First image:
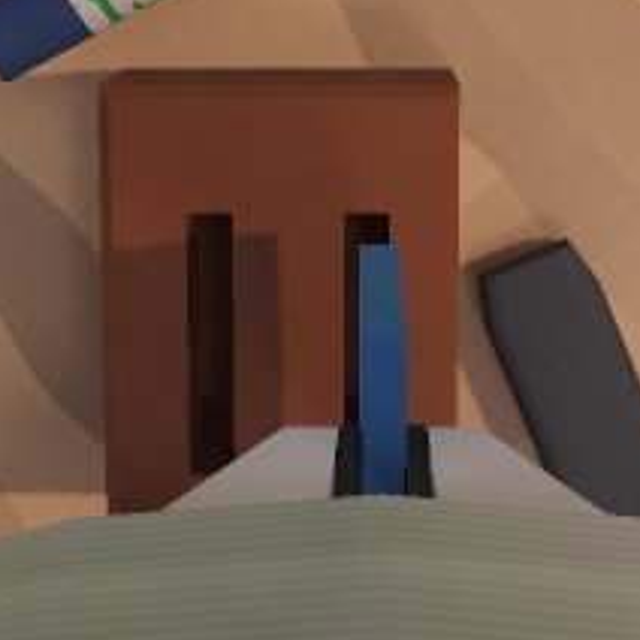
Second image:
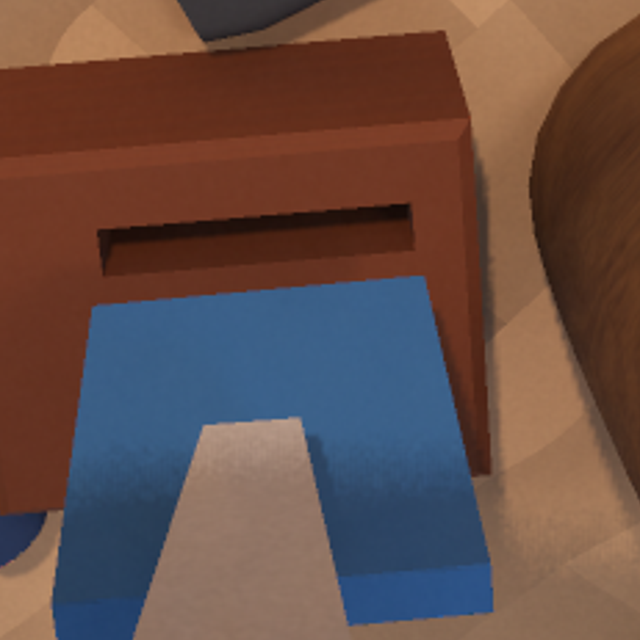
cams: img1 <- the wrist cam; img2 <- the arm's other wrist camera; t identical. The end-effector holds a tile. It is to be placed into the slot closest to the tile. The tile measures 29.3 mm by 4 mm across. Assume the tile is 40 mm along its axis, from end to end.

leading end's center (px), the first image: [378, 381]
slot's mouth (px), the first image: [366, 346]
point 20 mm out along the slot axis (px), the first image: [365, 388]
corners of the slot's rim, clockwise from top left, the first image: [343, 212], [389, 212], [389, 476], [343, 476]
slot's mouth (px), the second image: [256, 240]
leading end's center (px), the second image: [260, 309]
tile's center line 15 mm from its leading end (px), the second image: [264, 403]
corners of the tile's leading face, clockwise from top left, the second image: [92, 304], [423, 274], [426, 313], [98, 344]
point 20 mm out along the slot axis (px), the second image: [257, 350]
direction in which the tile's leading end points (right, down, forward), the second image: [-0.02, -0.30, 0.95]
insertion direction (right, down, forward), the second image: [-0.01, -0.31, 0.95]
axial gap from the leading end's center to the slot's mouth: 15.3 mm
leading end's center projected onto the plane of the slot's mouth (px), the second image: [259, 228]
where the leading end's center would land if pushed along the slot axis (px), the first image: [377, 349]
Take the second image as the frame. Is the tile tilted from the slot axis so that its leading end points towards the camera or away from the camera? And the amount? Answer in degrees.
away, 1°
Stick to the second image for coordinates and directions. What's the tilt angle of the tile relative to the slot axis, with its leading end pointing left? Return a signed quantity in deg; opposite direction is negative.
1
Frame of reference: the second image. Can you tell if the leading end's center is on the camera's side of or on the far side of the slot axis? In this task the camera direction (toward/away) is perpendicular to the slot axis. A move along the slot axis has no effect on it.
camera's side
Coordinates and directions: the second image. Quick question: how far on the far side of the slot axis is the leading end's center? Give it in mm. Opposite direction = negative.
-1.3
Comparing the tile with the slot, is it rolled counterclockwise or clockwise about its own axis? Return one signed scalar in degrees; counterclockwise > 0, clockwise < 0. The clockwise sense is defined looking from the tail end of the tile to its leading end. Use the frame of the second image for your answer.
0
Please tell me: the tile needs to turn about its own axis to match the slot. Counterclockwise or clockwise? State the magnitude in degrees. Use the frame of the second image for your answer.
0°
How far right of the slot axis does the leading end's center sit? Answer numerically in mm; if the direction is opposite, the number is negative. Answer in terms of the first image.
1.3
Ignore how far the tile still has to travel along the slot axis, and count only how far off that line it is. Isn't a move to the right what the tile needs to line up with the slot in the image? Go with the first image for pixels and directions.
No
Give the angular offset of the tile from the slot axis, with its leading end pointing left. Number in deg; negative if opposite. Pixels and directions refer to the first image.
1
